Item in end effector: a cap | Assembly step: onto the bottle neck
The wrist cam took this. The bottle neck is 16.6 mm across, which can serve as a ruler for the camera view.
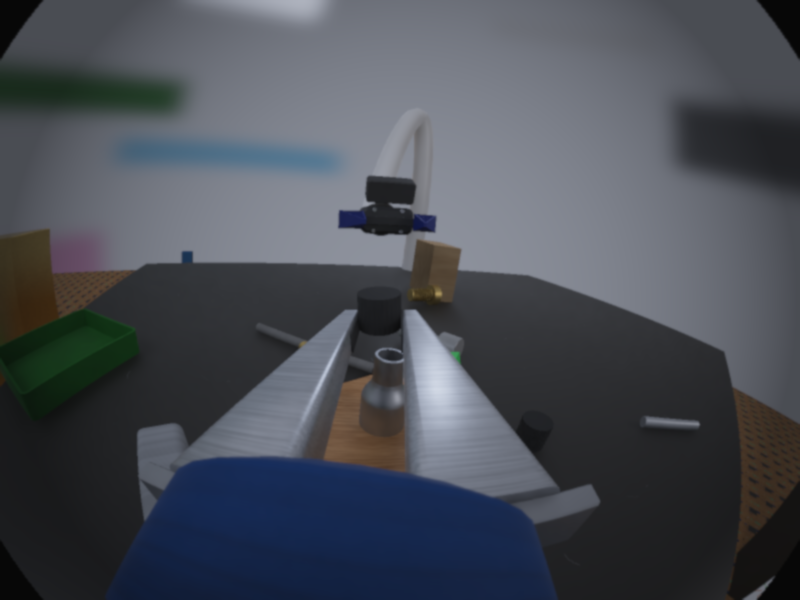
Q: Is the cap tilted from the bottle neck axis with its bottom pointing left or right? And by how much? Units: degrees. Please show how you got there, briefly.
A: Bottom at x=379, y=326
10 mm back along its center line: x=379, y=308
If it were straight, that would be at x=382, y=308
The difference has a component of 2.7 px left
At about 1.98 px/mm, that's 2.7 / 1.98 = 1.4 mm
Its back end leans asin(1.4 / 10) = 8° that way, so its bottom points right
Answer: Right, 8°
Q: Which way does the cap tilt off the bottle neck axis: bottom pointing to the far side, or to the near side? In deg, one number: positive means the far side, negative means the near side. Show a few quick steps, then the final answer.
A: If it were straight, the cap would be seen about 69° from end-on
It's seen about 65° from end-on
Its back end leans 69 - 65 = 4° to the near side, so its bottom points to the far side
Answer: 4
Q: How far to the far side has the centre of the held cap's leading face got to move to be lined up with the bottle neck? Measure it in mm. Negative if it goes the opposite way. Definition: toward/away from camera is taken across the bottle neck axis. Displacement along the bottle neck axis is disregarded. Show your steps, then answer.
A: Bottom at x=379, y=326, bottle neck at x=390, y=355
Gap along the axis ≈ 13.2 mm
Pushed straight on, it lands at x=377, y=349
Its miss has a component of 3.8 px to the far side
Scale that way ≈ 0.84 px/mm
Offset = 3.8 / 0.84 = 4.5 mm
Answer: -4.5
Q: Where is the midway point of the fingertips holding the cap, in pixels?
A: x=380, y=317
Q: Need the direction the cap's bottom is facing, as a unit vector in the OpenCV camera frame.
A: [0.00, 0.94, 0.33]
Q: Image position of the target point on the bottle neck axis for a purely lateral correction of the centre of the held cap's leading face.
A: x=394, y=331
